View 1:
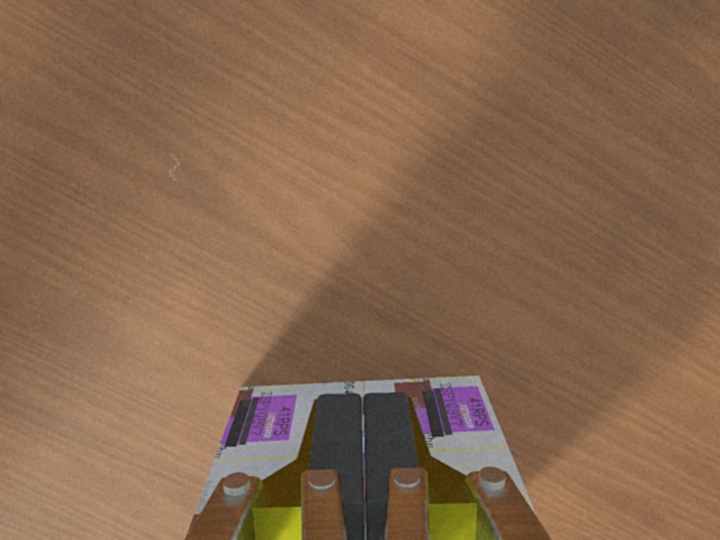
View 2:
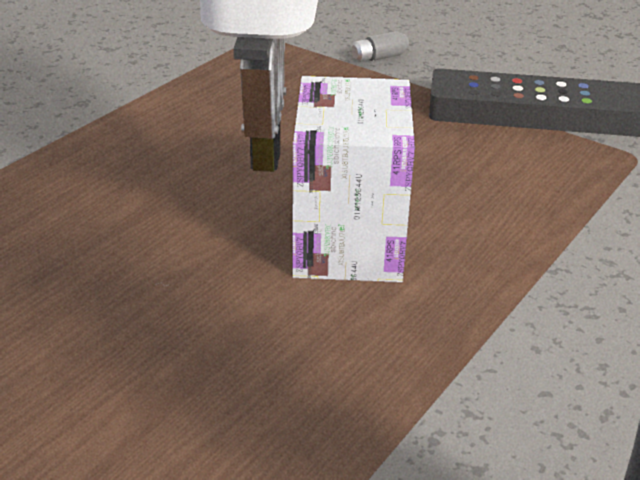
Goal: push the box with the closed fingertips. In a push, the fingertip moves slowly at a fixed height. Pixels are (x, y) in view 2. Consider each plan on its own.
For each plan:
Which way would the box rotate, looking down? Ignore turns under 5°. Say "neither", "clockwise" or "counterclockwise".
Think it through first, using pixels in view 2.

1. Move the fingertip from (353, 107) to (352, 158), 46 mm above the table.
Center of mass: (351, 177)
The line of the push goes through the center of mass.
That leaves almost no lever to turn it.
Answer: neither

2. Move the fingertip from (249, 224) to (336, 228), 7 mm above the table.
Center of mass: (351, 177)
Looking along the push, its line passes 1 mm left of the center of mass.
That leaves almost no lever to turn it.
Answer: neither
